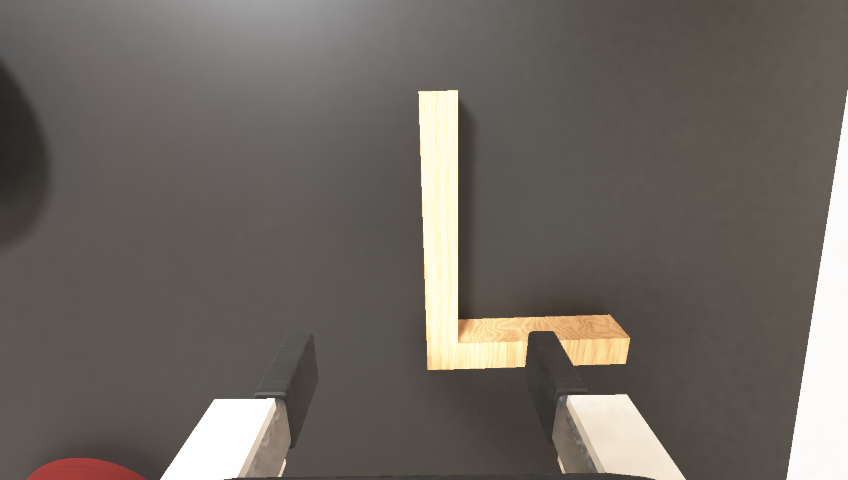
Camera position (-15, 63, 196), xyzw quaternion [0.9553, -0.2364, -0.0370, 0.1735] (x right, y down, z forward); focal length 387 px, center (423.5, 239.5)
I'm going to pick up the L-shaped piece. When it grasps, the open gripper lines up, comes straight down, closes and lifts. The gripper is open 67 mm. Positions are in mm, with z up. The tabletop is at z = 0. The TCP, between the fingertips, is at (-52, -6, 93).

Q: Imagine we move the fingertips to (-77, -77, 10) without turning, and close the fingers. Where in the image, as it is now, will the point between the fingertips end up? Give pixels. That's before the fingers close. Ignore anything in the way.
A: (438, 371)

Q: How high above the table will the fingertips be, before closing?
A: 10 mm

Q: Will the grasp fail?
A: Yes
